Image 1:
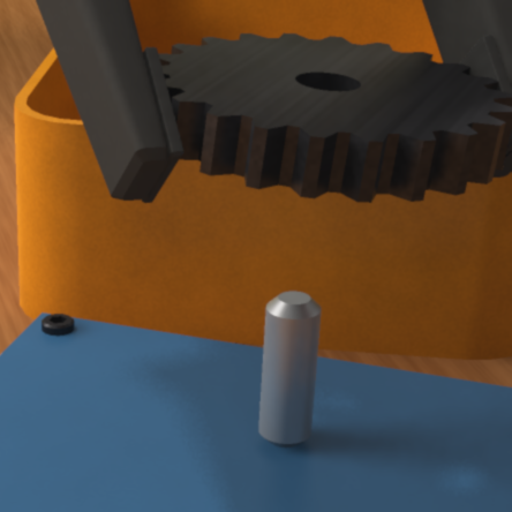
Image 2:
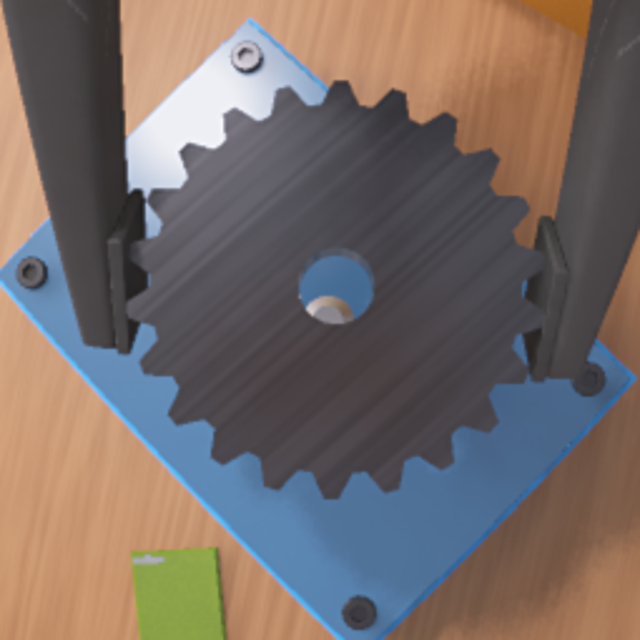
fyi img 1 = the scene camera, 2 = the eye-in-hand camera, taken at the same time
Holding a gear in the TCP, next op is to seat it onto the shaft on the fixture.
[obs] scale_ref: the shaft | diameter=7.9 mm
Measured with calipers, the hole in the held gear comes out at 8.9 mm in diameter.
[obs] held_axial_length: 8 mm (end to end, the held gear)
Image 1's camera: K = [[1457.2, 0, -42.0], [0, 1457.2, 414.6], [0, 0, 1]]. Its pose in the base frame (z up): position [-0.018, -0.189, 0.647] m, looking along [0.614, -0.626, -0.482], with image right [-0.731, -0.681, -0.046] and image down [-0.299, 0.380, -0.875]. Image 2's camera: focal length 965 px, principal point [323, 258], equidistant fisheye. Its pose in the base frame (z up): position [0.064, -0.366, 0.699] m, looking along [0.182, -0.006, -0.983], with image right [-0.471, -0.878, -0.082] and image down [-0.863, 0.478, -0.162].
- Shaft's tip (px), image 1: [294, 297]
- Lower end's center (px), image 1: [318, 137]
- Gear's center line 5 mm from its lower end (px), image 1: [324, 102]
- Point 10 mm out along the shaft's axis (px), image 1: [298, 233]
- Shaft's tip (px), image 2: [327, 321]
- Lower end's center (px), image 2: [336, 291]
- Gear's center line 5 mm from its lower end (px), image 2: [336, 287]
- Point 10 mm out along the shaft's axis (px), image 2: [321, 314]
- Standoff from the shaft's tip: 23.4 mm
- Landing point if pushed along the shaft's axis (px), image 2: [347, 311]
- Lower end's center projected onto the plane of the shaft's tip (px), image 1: [307, 290]

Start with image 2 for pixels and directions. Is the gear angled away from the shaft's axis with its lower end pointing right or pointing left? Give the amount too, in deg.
4° left

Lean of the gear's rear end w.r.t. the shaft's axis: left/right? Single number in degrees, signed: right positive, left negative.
4

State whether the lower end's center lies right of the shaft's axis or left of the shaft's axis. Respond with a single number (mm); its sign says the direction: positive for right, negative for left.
2.9

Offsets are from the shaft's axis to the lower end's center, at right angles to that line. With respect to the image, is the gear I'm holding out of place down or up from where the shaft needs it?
up

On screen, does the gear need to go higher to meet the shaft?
No

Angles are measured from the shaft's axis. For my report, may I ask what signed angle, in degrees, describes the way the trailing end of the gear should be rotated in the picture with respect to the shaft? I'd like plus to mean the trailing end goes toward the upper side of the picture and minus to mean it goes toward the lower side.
+2°

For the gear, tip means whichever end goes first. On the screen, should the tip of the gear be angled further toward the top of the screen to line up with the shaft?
No
